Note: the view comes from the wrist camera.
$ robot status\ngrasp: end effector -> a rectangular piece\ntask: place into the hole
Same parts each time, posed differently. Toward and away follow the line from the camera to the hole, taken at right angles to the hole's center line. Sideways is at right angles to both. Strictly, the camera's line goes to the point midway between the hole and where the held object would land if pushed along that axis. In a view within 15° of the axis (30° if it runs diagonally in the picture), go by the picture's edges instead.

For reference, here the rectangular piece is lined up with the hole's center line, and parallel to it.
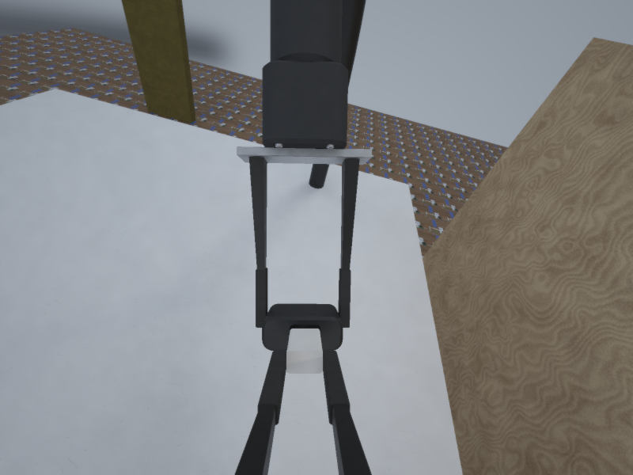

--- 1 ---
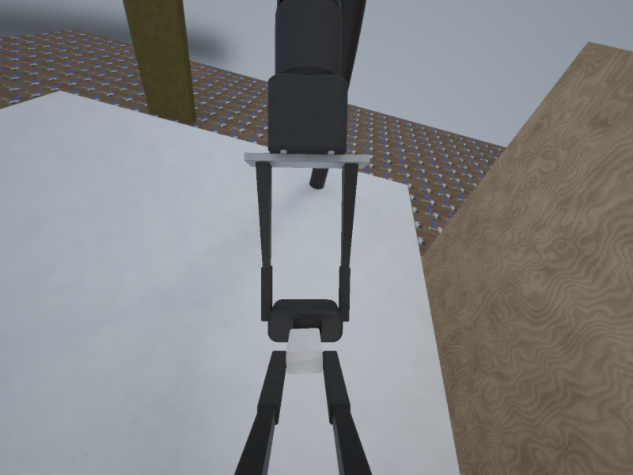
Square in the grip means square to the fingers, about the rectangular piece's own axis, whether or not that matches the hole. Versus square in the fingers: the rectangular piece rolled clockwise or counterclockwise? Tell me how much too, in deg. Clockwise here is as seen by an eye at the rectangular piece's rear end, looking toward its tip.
2.6 degrees counterclockwise

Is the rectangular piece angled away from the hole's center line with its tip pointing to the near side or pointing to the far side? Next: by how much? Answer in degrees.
0.0 degrees

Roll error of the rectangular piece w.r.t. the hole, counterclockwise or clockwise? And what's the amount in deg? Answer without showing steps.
2.6 degrees counterclockwise

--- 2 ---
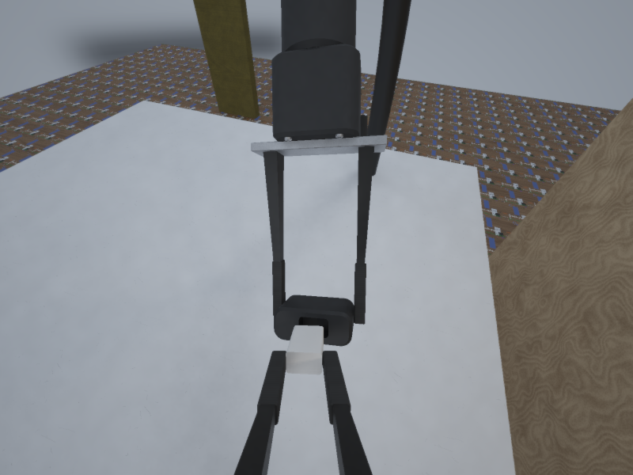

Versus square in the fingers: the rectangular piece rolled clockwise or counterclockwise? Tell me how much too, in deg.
0.8 degrees counterclockwise

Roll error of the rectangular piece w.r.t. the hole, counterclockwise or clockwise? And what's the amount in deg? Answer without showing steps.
0.0 degrees

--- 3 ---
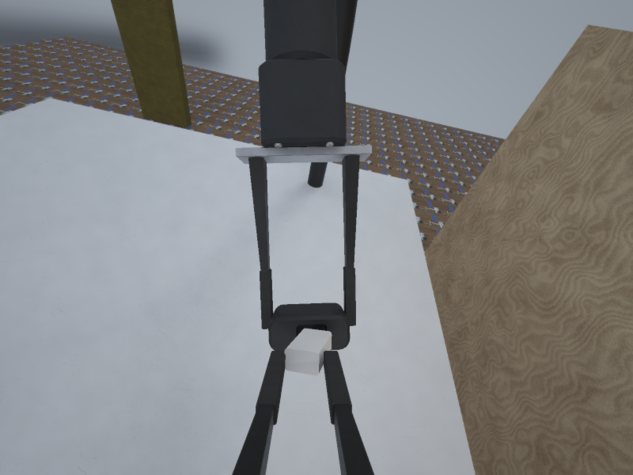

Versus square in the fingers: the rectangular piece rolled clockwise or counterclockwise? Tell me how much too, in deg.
0.1 degrees clockwise

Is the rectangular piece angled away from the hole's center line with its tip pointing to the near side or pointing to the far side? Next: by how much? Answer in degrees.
2.5 degrees to the far side

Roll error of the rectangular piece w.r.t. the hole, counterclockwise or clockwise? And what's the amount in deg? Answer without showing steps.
2.3 degrees clockwise

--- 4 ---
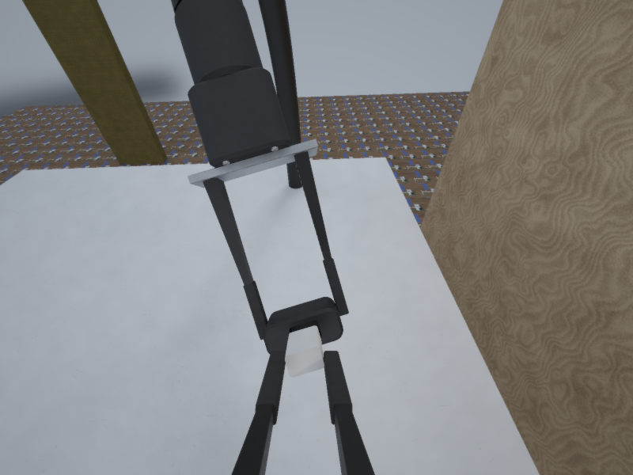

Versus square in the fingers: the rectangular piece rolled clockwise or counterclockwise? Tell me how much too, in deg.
17.1 degrees counterclockwise

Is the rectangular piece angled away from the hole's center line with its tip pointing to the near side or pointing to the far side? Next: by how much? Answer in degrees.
0.2 degrees to the far side

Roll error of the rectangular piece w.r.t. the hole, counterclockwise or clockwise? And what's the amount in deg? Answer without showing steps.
0.0 degrees
